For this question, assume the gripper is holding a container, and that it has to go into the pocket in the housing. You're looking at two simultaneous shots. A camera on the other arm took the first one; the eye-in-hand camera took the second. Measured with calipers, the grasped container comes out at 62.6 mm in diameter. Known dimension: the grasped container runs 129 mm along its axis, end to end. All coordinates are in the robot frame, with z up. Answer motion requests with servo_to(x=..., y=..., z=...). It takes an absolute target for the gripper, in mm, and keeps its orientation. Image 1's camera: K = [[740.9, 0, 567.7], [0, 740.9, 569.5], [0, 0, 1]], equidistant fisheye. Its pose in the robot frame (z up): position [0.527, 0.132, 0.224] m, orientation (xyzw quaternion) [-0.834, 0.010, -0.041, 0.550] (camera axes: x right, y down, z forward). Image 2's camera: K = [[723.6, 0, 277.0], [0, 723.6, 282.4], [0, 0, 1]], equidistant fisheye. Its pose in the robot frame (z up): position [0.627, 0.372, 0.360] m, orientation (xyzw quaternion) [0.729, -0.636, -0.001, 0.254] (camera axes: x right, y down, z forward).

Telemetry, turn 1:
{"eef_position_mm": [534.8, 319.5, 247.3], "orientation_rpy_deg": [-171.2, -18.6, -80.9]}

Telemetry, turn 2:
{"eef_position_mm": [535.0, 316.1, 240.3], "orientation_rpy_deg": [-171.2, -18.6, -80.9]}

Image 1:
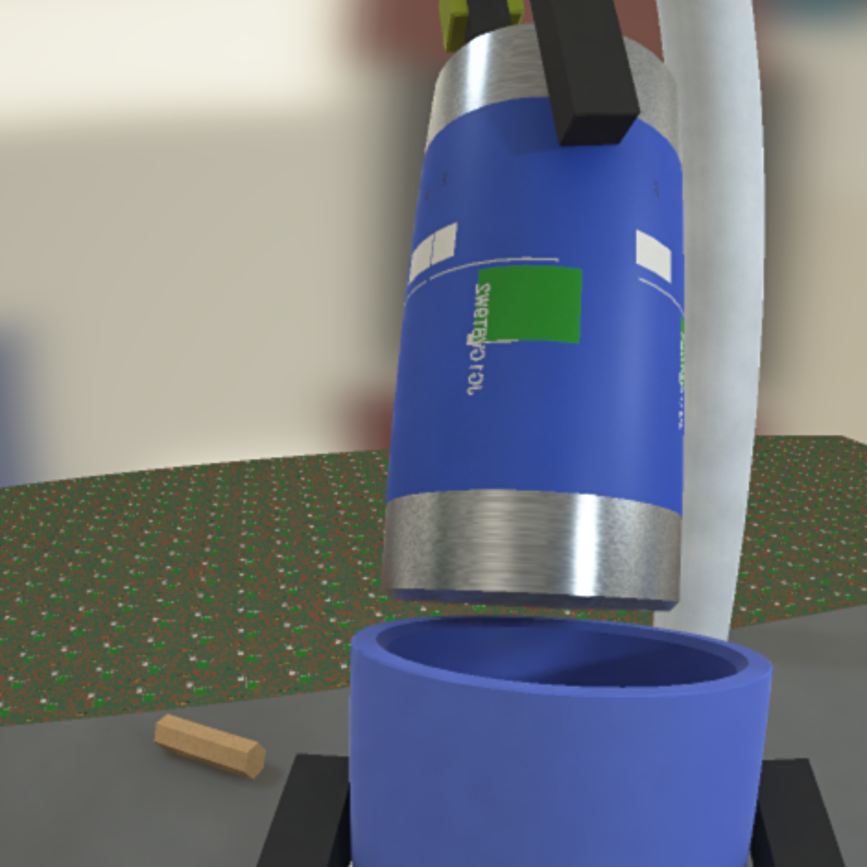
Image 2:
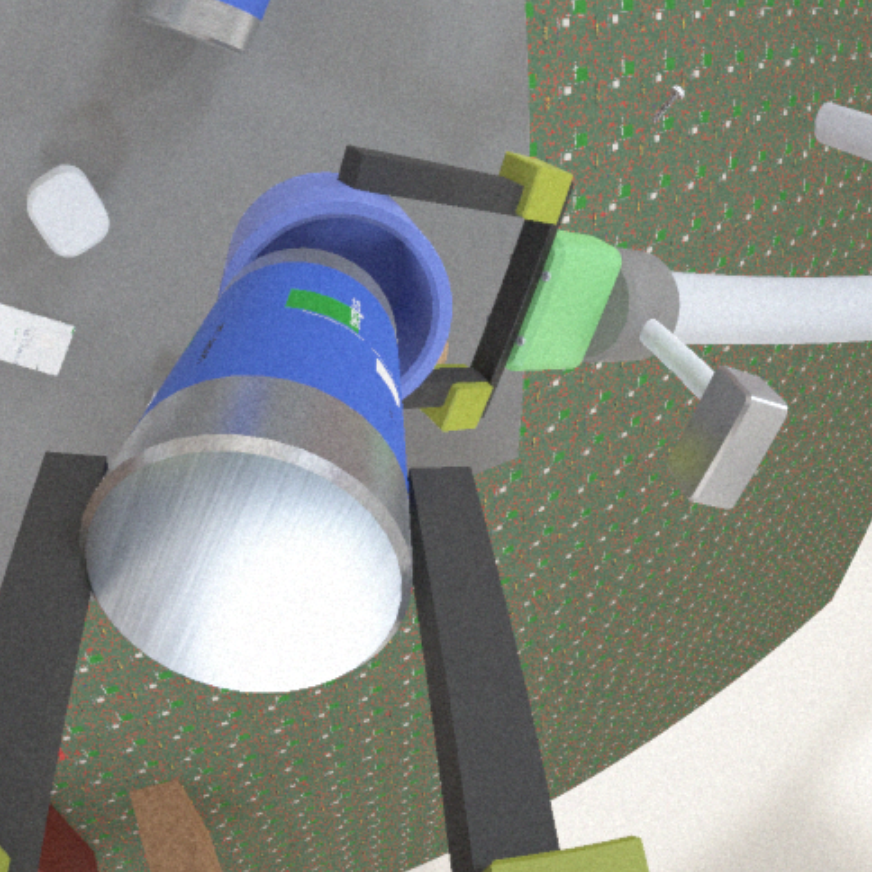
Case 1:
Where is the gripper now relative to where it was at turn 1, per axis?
[0.2, -3.4, -7.0]
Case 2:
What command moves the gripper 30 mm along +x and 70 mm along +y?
servo_to(x=565.0, y=386.1, z=240.3)
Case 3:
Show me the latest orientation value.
[-171.2, -18.6, -80.9]
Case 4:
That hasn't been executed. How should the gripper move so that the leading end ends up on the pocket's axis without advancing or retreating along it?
servo_to(x=541.6, y=306.4, z=243.4)
